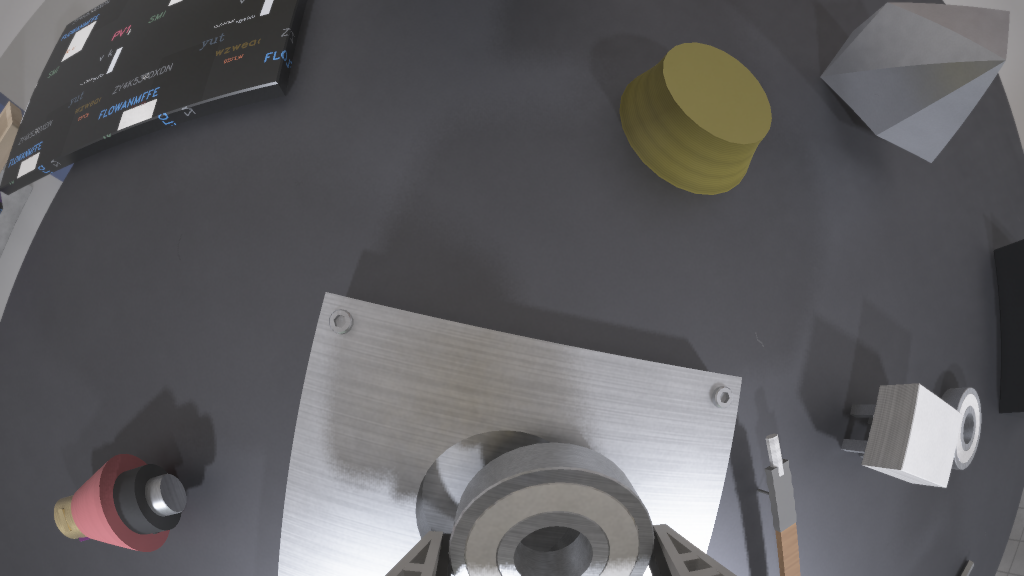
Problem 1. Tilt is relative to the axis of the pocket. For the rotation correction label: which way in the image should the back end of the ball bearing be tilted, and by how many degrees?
Right, 8°

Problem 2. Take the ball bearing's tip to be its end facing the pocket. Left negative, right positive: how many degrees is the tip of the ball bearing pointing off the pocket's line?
8°

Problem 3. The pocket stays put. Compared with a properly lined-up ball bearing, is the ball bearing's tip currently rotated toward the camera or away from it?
The tip is rotated 9° toward the camera.

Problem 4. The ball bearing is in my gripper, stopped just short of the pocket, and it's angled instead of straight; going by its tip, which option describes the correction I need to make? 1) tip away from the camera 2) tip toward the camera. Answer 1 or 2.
1

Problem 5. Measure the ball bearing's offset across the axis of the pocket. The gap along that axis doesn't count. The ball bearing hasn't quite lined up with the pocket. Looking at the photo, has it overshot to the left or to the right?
It has overshot to the right.

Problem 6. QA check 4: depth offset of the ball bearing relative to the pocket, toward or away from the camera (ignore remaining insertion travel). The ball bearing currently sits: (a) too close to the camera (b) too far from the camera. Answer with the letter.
b

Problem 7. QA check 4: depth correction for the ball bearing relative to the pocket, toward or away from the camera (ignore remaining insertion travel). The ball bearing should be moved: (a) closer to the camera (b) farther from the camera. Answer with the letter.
a
